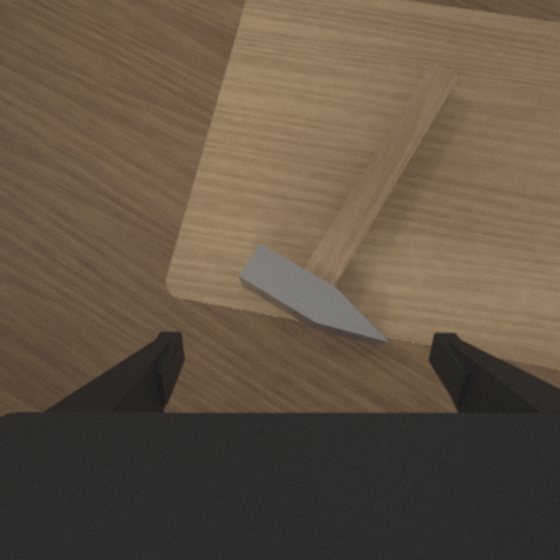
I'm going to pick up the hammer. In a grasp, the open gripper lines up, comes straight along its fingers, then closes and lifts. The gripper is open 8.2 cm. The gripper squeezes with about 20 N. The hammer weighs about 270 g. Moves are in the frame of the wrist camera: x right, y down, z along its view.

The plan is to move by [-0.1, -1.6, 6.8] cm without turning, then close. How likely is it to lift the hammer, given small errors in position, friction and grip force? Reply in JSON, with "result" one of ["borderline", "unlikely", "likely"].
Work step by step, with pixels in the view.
Open fingertips: [216, 292] and [374, 292]
Their height above the table: 2.2 cm
Way in: clear.
The fingers overlap it by 0.3 cm from their tips.
They meet a corner or a slope.
That's too steep for friction to hold.
Answer: {"result": "unlikely"}

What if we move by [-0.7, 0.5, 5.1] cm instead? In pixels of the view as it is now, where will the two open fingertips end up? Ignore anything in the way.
[198, 337] and [371, 338]
